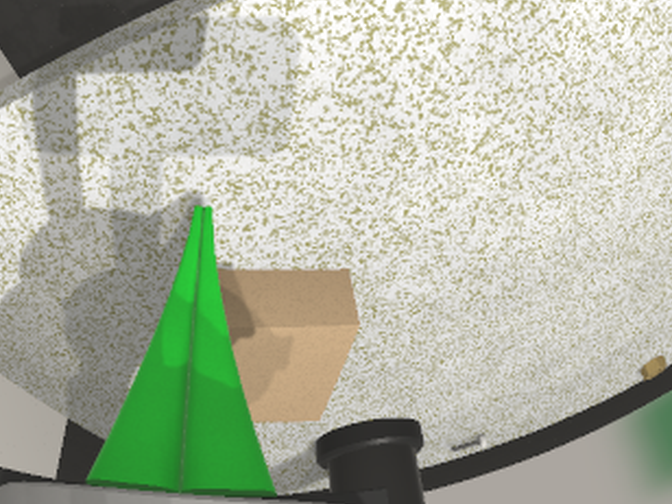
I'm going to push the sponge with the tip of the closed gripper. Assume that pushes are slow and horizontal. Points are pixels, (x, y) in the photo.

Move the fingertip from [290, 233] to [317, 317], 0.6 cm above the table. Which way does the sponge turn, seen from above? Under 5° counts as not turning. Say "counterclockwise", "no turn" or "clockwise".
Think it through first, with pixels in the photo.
In the photo, it goes mostly down.
The center of mass is at [264, 358]. Projected to the push's height, it's at [263, 343].
The push's line passes right of the center of mass.
Pushing down, right of the center of mass, turns it clockwise.
Answer: clockwise
